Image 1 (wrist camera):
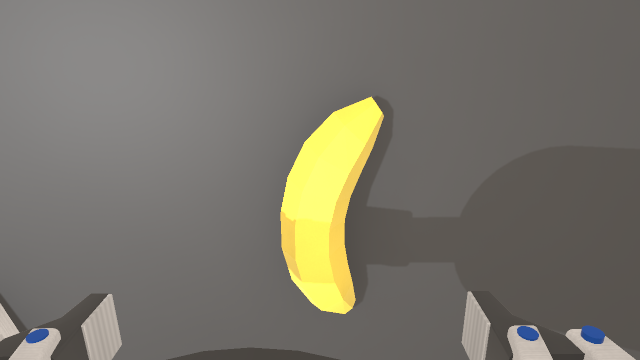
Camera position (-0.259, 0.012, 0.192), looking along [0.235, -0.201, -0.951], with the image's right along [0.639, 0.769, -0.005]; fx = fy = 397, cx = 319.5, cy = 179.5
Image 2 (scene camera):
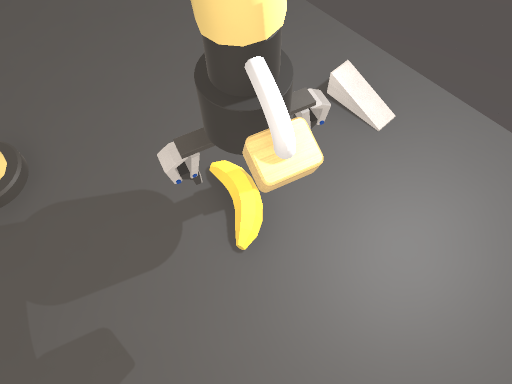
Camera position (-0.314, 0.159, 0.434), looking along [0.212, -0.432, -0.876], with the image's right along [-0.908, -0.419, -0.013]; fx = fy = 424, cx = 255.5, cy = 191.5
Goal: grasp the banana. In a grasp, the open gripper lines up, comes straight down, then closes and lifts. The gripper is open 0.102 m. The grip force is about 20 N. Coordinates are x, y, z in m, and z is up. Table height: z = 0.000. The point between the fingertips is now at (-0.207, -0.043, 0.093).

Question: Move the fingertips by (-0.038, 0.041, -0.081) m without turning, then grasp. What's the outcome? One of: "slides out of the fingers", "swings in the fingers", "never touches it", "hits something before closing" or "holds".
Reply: slides out of the fingers
